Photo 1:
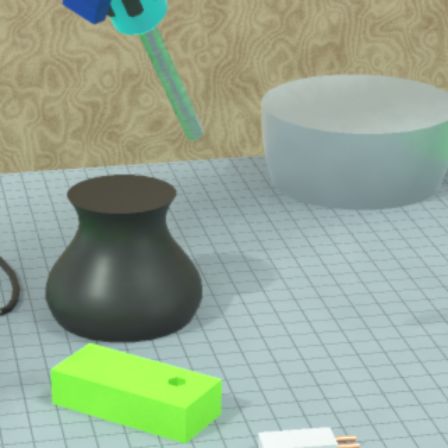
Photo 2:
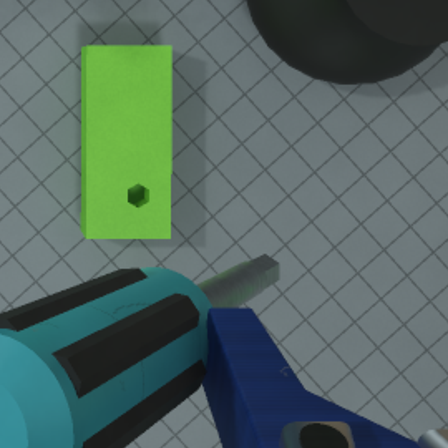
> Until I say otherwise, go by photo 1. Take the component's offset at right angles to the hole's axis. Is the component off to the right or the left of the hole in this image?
The right
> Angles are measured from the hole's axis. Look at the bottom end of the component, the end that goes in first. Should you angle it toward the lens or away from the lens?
toward
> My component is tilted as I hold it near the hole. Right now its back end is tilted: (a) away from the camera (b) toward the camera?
b
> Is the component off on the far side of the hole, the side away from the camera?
Yes
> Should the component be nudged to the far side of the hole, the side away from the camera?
No
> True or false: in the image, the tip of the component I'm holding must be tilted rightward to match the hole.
False
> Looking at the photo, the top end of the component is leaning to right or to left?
left
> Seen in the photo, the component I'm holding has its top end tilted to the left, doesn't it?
Yes
